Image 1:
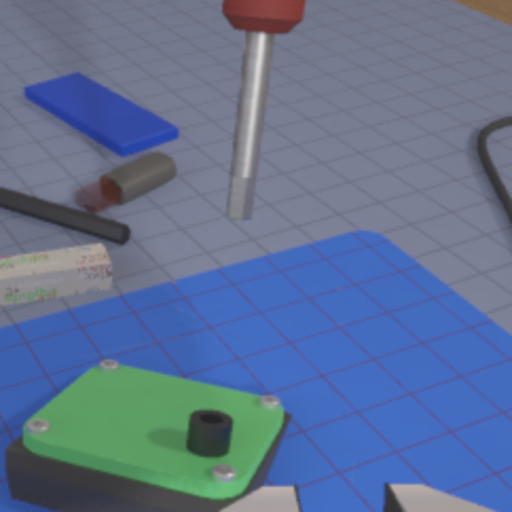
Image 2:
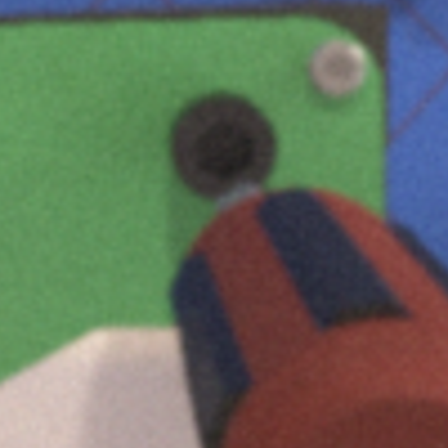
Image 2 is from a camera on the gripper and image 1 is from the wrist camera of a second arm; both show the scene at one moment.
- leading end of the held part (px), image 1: (238, 217)
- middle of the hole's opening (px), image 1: (211, 418)
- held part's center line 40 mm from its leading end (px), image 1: (260, 34)
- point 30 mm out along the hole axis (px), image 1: (224, 312)
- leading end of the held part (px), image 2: (247, 217)
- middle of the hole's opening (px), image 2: (224, 150)
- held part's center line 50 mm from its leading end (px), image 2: (303, 324)
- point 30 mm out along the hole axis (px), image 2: (244, 184)
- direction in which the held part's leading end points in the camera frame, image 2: [0.08, -0.19, 0.98]
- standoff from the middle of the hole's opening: 53.8 mm
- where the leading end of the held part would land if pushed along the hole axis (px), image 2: (212, 150)
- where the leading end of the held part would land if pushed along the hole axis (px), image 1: (212, 416)

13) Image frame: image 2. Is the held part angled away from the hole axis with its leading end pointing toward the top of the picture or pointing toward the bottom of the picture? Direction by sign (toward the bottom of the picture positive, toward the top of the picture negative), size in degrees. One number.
-0.5

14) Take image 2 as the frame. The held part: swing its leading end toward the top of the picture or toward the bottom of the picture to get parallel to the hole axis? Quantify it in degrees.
down, 0.5 degrees
